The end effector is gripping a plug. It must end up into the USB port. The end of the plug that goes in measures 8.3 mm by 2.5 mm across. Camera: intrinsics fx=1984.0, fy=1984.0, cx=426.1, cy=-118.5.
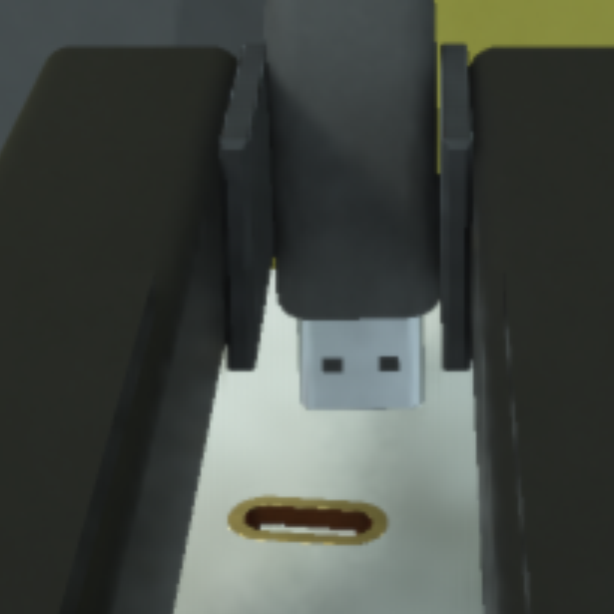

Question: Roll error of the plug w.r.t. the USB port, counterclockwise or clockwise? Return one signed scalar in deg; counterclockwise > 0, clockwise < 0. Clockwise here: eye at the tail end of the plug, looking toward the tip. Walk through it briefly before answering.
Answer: Across its tip, its midline runs from (300, 404) to (425, 401)
Matched to the USB port, that would run from (301, 400) to (424, 405)
So it's rolled about 7° counterclockwise
Answer: 7
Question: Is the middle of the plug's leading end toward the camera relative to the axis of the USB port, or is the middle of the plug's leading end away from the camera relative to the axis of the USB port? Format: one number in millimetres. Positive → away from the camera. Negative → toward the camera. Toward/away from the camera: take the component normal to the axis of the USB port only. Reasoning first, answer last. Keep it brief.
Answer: Tip at (362, 403), USB port at (308, 520)
Gap along the axis ≈ 10.1 mm
Pushed straight in, it lands at (365, 537)
Its miss has a component of 19.3 px toward the camera
Scale that way ≈ 8.4 px/mm
Offset = 19.3 / 8.4 = 2.3 mm
Answer: -2.3
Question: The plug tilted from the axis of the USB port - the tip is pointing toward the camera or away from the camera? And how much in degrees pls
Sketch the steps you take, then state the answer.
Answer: If it were straight, the plug would be seen about 61° from end-on
It's seen about 64° from end-on
Its tail end leans 64 - 61 = 3° away from the camera, so its tip points toward the camera
Answer: toward, 3°
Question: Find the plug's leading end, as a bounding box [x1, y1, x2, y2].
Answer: [300, 393, 425, 412]
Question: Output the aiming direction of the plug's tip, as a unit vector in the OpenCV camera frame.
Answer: [0.02, 0.98, 0.20]
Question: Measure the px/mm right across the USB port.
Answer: 14.7
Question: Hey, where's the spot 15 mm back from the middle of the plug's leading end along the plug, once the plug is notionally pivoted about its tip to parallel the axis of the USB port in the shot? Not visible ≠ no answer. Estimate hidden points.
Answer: (359, 191)
